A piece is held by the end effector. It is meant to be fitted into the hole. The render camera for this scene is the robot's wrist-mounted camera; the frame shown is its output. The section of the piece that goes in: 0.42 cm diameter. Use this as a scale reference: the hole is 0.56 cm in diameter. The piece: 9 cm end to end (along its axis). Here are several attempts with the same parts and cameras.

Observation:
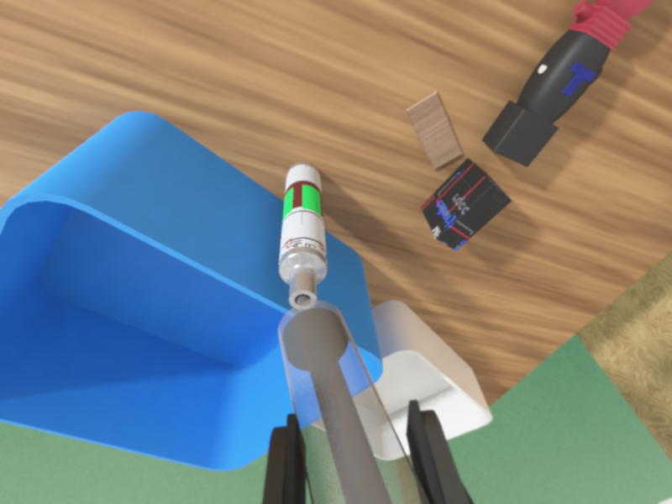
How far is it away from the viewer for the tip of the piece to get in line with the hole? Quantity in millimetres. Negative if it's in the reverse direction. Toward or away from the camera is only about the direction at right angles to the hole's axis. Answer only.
3.1
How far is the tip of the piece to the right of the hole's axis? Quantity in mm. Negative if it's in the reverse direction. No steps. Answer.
-0.2
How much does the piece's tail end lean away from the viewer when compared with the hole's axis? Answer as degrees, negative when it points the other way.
-11
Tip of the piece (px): [302, 300]
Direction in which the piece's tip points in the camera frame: [-0.27, -0.45, 0.85]

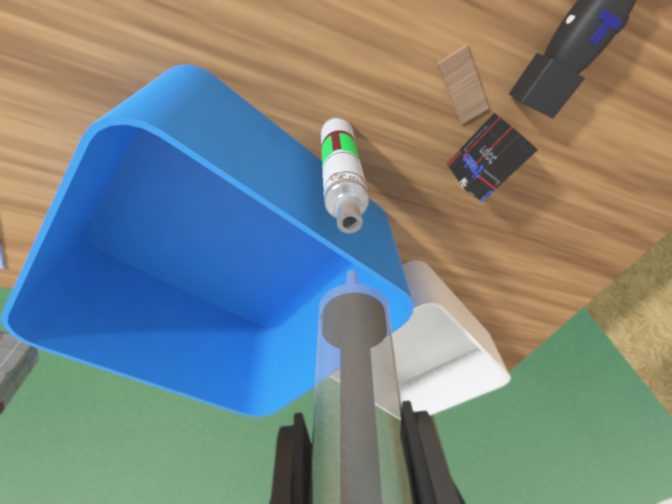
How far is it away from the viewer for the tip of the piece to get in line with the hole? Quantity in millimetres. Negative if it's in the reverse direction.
-1.4
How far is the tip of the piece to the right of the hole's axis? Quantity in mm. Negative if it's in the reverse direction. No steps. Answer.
-1.5
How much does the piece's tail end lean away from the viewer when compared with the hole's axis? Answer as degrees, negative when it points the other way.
0
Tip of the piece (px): [352, 274]
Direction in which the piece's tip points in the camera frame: [0.01, -0.64, 0.77]

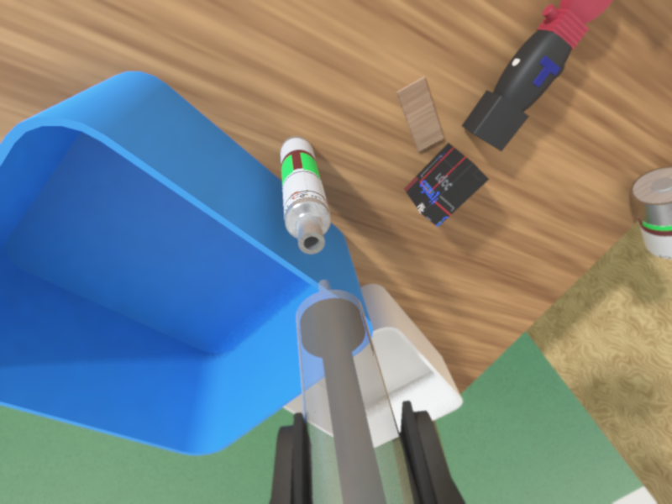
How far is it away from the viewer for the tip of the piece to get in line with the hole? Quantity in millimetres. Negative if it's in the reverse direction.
-3.9
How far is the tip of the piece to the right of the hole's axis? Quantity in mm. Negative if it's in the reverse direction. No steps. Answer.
1.7
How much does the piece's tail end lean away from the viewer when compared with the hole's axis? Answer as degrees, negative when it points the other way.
0
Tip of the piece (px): [323, 283]
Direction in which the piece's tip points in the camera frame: [-0.15, -0.57, 0.81]

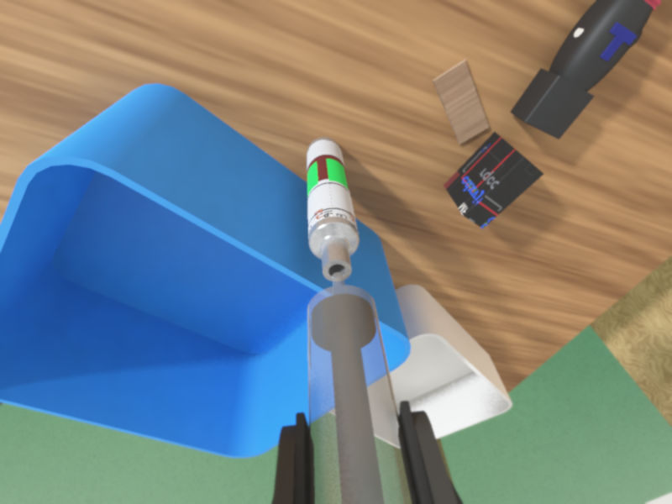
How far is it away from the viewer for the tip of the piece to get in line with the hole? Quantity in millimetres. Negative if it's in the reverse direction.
0.0
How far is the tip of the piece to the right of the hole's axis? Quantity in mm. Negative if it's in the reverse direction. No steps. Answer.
0.0
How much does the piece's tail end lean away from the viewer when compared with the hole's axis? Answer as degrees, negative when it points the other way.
0
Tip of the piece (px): [337, 276]
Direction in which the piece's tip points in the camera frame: [-0.07, -0.63, 0.78]

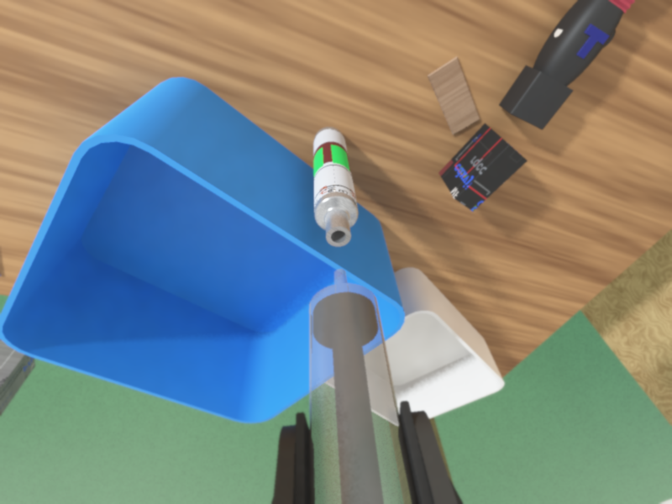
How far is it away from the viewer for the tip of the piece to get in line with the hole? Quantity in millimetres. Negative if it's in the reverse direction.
4.1
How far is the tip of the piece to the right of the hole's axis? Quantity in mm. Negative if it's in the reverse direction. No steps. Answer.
-0.6
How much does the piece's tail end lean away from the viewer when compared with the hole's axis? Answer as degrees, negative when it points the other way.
2
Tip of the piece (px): [340, 272]
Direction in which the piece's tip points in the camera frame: [-0.06, -0.65, 0.76]
